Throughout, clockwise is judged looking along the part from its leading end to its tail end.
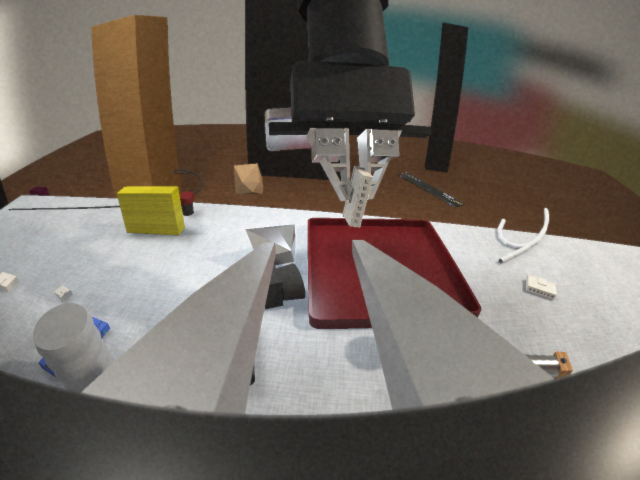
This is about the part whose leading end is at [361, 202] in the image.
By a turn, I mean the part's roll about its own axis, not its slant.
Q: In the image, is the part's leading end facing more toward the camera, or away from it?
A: Toward
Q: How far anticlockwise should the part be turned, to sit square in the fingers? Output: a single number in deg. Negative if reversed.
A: 11
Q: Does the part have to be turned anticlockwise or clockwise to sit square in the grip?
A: Anticlockwise
